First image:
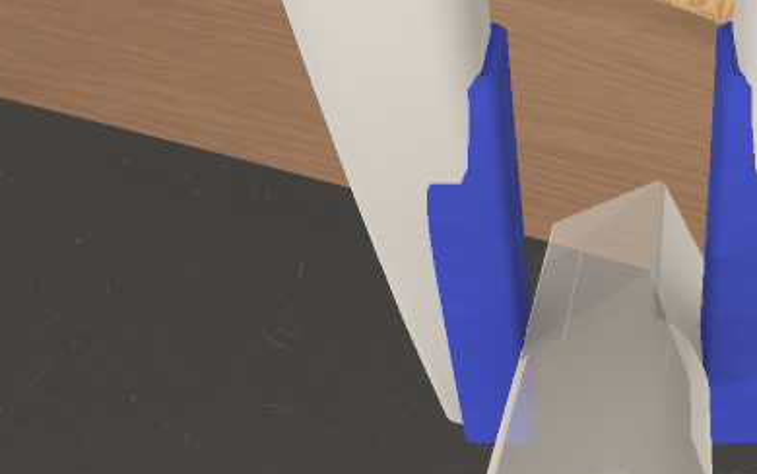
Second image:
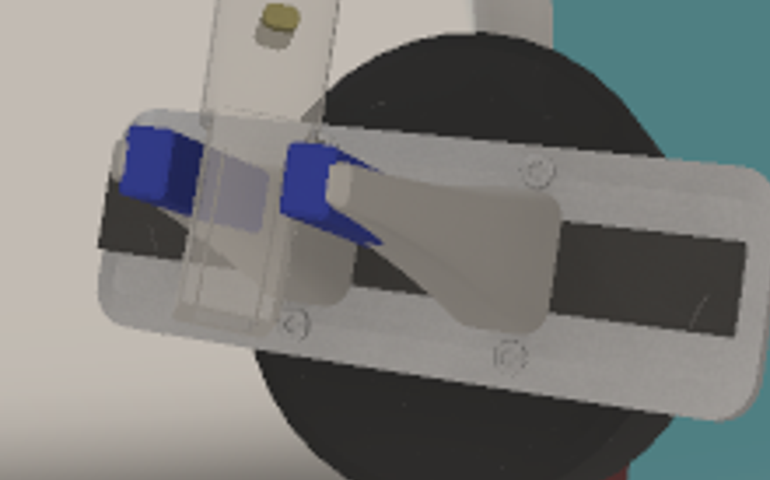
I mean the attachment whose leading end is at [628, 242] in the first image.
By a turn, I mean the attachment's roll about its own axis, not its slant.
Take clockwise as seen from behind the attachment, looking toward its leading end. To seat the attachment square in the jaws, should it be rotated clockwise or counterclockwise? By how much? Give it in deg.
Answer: 26° clockwise

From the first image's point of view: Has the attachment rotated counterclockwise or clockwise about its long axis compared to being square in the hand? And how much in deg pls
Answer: 26° counterclockwise

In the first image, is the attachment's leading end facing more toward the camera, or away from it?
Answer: away

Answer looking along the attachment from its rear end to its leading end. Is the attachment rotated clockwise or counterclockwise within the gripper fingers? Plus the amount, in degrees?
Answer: 26° counterclockwise

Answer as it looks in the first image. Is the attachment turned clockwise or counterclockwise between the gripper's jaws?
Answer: counterclockwise
